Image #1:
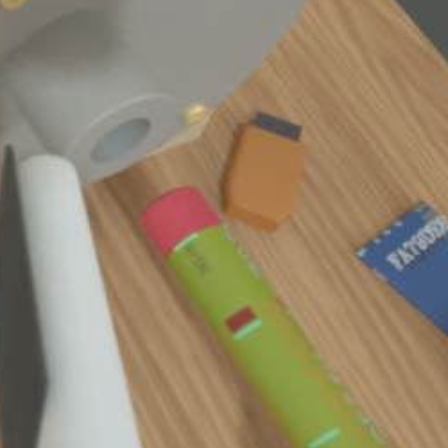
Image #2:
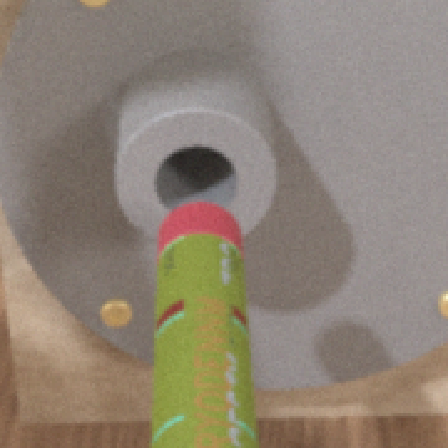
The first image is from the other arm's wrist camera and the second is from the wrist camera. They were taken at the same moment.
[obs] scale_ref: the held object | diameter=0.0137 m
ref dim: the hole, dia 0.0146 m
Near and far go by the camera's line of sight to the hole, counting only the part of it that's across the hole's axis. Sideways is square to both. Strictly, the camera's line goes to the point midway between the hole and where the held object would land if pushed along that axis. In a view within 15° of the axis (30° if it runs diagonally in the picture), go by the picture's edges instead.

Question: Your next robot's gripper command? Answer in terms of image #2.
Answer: It's lined up and straight, so guide it straight in.
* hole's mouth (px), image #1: (120,140)
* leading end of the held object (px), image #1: (167,204)
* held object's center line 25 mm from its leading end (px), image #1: (239,305)
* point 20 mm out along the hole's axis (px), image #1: (172,213)
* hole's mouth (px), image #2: (196,183)
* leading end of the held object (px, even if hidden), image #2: (200,235)
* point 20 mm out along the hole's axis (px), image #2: (198,242)
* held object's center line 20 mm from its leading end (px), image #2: (201,304)
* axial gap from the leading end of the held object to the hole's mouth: 17.7 mm
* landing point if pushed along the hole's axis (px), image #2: (198,183)
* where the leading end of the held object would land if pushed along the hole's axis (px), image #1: (122,140)

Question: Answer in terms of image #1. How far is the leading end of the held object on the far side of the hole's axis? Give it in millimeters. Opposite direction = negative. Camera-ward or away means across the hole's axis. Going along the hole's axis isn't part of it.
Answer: 0.2

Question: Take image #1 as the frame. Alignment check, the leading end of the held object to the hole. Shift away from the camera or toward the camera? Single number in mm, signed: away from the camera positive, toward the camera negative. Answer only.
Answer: -0.2
